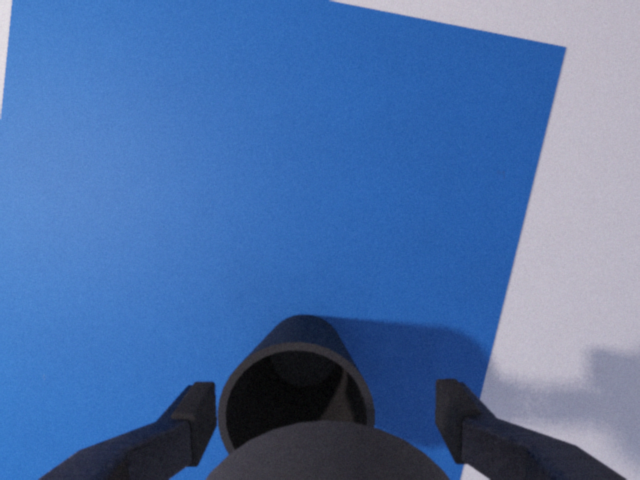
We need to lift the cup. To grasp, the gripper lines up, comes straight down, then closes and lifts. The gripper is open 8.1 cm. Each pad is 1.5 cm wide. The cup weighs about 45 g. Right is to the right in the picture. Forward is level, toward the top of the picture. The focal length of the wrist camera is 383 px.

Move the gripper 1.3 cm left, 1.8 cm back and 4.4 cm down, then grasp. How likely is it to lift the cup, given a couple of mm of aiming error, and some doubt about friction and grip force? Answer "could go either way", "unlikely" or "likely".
likely

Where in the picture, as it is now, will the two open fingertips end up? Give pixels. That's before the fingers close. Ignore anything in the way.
(215, 391) and (380, 389)

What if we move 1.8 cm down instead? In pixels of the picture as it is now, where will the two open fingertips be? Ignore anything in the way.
(228, 380) and (422, 378)

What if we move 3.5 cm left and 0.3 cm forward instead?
(120, 396) and (339, 394)

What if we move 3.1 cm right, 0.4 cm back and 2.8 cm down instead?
(303, 379) and (485, 377)
